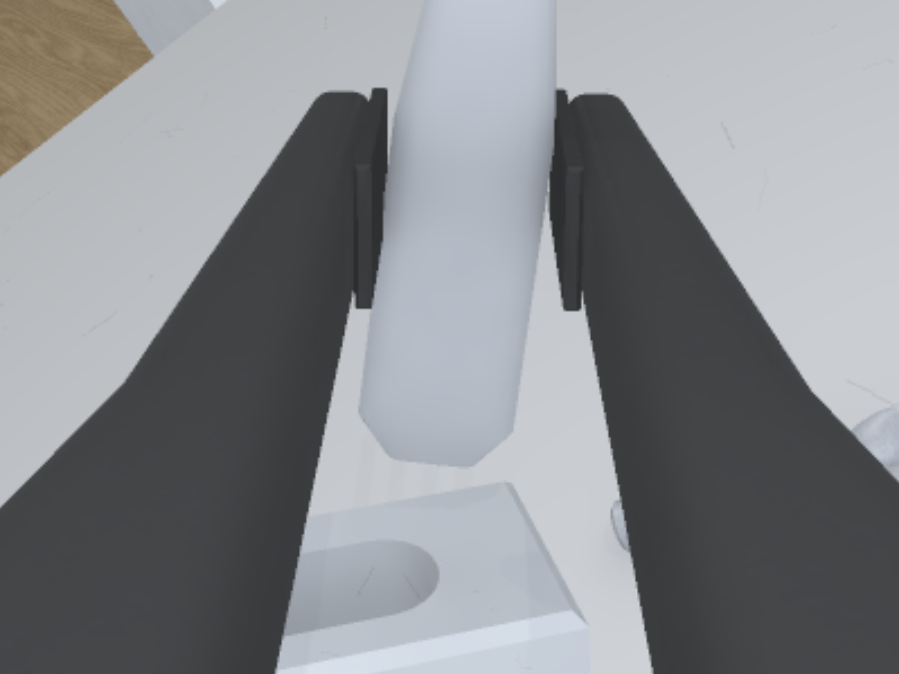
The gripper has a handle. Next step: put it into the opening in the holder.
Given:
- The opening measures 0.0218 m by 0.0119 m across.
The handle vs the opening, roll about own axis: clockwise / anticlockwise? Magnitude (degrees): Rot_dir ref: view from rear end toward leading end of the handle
14° clockwise
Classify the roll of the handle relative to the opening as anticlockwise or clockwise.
clockwise
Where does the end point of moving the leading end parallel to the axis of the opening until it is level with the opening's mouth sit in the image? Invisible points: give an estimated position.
(434, 528)
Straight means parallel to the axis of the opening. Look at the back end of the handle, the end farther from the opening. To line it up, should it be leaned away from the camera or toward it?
Toward it
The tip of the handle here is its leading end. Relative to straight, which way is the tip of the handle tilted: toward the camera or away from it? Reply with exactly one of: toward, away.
toward
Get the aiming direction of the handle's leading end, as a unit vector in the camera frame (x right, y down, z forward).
[-0.12, 0.98, 0.17]
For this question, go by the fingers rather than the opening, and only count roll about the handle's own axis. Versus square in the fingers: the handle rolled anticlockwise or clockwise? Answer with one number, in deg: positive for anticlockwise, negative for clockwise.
1
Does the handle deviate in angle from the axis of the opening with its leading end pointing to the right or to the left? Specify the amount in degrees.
9° left
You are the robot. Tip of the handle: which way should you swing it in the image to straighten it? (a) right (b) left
a
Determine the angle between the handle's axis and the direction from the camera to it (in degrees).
61
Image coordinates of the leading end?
(431, 454)
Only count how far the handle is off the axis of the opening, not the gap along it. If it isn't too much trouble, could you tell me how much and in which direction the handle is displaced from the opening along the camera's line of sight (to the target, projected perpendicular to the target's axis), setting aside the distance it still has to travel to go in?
8.0 mm away from the camera
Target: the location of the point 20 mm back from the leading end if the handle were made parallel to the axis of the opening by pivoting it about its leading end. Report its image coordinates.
(424, 273)
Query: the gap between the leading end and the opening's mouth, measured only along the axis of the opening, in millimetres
8.5
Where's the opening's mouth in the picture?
(329, 586)
